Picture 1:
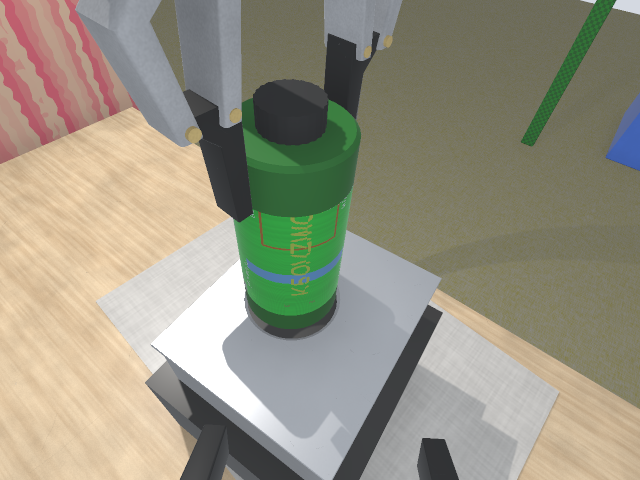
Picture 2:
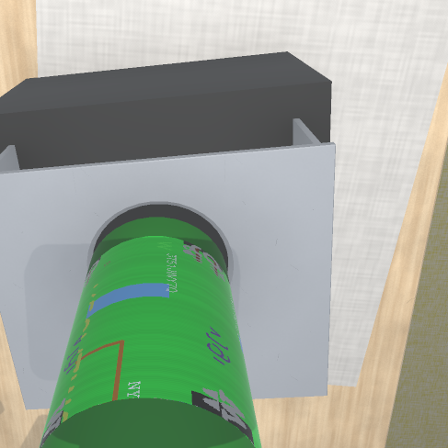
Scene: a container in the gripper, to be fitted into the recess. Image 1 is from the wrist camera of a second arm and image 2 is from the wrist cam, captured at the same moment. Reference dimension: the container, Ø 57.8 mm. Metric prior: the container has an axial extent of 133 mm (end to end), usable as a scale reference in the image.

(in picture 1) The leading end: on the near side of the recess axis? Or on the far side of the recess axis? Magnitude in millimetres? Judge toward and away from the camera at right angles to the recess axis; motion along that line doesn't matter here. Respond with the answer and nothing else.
near side, 0.4 mm
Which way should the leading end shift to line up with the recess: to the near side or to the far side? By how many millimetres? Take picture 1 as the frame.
far side, 0.4 mm
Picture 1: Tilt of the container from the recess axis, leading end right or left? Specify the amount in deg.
0°
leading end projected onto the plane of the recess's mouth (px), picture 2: (158, 267)
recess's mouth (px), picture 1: (292, 295)
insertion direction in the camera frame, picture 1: [-0.05, 0.66, 0.75]
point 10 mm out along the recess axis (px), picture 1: (292, 287)
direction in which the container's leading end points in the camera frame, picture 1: [-0.05, 0.66, 0.75]
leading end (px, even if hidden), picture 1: (291, 290)
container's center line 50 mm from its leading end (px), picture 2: (154, 358)
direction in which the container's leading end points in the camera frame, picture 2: [0.04, -0.39, 0.92]
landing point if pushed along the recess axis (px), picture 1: (291, 296)
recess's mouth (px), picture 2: (159, 268)
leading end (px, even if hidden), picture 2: (157, 276)
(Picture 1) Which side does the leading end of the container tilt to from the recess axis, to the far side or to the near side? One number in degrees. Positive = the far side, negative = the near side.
0
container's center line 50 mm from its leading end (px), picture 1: (291, 239)
